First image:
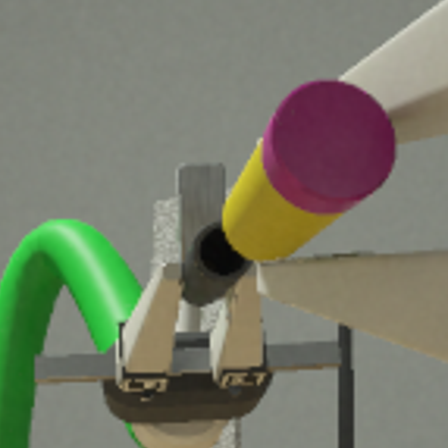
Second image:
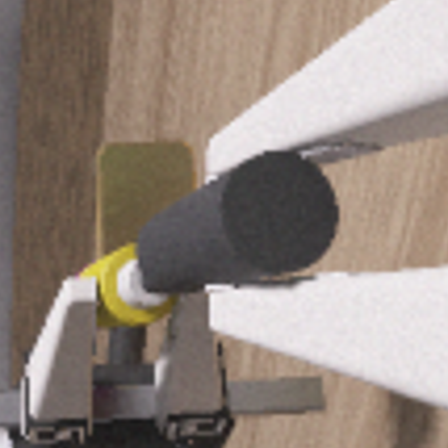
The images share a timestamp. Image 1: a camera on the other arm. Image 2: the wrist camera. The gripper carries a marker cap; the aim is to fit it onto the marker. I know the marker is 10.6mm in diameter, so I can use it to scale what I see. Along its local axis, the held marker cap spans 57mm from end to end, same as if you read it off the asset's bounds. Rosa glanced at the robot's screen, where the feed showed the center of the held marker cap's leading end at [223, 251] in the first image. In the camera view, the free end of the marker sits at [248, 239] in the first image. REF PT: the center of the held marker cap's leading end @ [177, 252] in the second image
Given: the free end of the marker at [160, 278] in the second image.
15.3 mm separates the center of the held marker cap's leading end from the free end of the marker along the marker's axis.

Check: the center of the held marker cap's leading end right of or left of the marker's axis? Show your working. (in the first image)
Leading end at [223, 251], marker at [248, 239]
Gap along the axis ≈ 15.3 mm
Pushed straight on, it lands at [232, 239]
Its miss has a component of 16.1 px left
Scale that way ≈ 4.43 px/mm
Offset = 16.1 / 4.43 = 3.6 mm
So: Left
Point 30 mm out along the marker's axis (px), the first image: [230, 261]
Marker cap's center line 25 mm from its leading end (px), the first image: [211, 267]
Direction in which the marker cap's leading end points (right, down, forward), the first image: [0.15, -0.11, -0.98]
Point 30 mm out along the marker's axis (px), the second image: [199, 266]
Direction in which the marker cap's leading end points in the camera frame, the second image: [-0.22, 0.00, 0.98]
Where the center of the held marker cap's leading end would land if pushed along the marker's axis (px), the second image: [159, 259]
